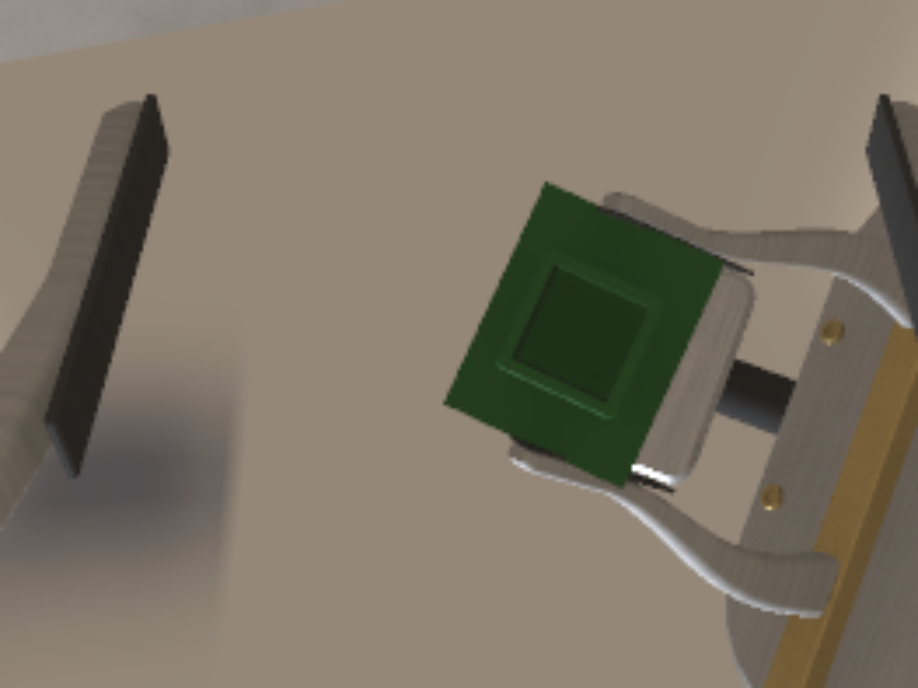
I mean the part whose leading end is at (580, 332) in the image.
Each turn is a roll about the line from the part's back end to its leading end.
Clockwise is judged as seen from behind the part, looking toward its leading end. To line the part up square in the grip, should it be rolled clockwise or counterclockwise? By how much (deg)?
Clockwise, 4 deg
